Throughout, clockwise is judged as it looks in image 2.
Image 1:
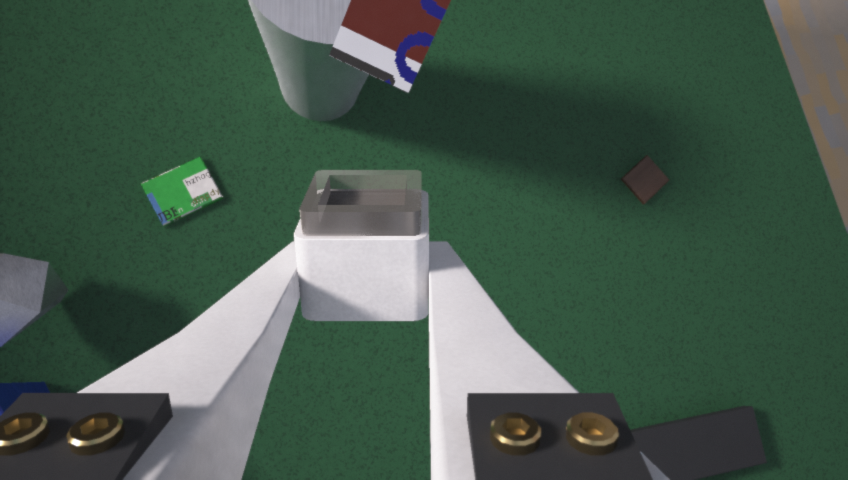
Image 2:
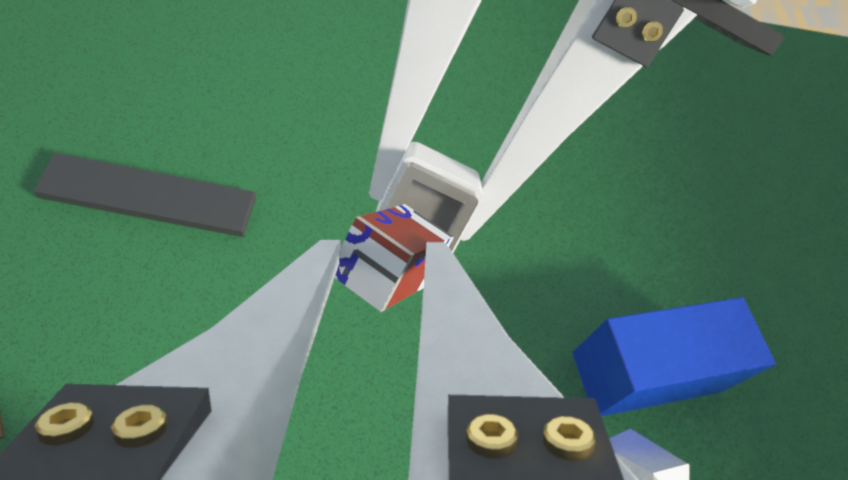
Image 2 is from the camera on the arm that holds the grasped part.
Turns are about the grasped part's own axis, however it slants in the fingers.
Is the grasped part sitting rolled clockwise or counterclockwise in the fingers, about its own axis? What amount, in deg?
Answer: Clockwise, 28°
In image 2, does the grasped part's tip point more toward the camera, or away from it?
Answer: Away
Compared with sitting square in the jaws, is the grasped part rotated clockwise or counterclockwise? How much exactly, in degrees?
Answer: Clockwise, 28°
